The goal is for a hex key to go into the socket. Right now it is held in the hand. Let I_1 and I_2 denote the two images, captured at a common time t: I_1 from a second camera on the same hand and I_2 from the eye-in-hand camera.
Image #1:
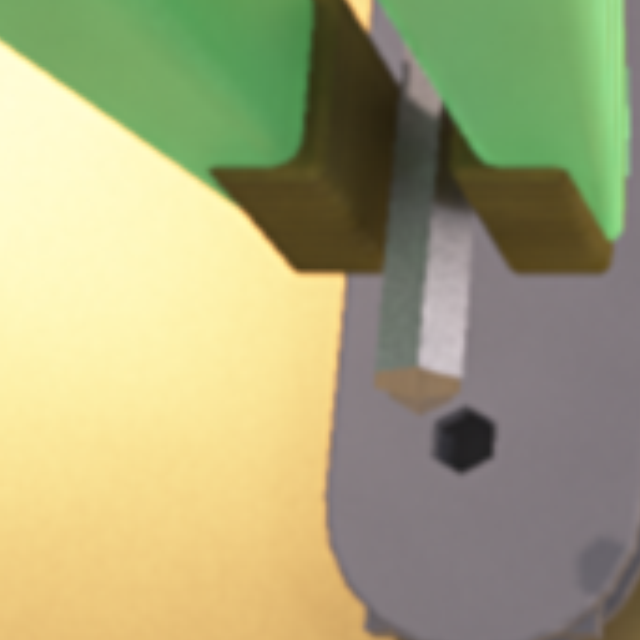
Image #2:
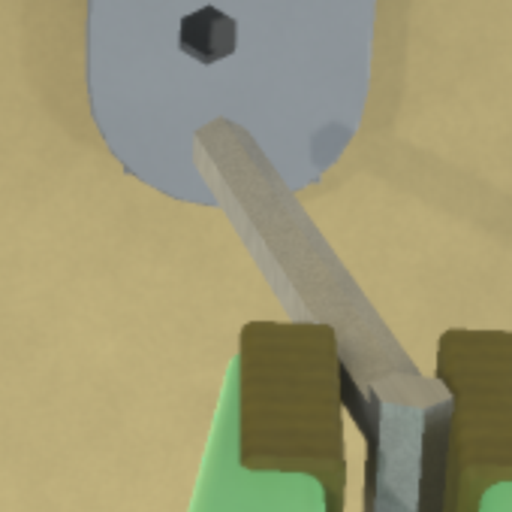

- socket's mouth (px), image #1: [463, 439]
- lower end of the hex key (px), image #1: [422, 384]
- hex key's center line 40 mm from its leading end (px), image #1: [438, 152]
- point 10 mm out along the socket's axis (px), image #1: [437, 407]
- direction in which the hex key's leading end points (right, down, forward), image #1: [-0.22, 0.39, 0.89]
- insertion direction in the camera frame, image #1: [0.00, 0.33, 0.95]
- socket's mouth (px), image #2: [208, 35]
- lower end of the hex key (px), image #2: [219, 144]
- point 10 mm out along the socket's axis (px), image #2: [206, 78]
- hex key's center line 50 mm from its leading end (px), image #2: [401, 418]
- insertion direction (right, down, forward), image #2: [0.04, -0.43, 0.90]
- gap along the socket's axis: 21 mm
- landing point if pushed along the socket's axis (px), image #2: [221, 47]
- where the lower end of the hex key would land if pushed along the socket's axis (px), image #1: [478, 453]
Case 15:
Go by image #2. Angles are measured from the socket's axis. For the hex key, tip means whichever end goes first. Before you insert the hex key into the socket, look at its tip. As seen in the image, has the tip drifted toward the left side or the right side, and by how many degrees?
The left side, 12.8 degrees
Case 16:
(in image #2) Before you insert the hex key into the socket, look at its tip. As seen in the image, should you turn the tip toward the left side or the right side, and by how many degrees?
The right side, 12.8 degrees
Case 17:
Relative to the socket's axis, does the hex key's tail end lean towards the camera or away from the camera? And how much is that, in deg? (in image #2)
towards, 4.8°
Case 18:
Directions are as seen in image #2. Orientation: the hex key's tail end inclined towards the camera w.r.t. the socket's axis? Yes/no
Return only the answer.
yes
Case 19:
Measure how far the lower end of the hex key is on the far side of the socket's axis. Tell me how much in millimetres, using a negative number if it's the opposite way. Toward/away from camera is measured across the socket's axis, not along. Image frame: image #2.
1
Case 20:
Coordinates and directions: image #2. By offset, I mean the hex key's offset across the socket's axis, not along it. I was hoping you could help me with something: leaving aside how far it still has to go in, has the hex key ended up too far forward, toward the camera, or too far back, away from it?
back
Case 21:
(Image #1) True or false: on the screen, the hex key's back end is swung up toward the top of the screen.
True
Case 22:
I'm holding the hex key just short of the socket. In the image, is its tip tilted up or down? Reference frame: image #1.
Down
